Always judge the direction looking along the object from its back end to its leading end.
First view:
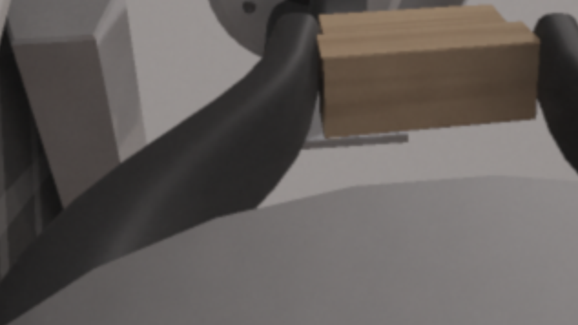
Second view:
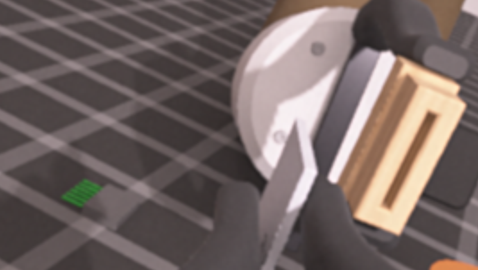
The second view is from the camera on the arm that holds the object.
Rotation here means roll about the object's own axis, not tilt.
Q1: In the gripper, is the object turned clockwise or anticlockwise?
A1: clockwise
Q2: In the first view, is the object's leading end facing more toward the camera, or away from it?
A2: toward
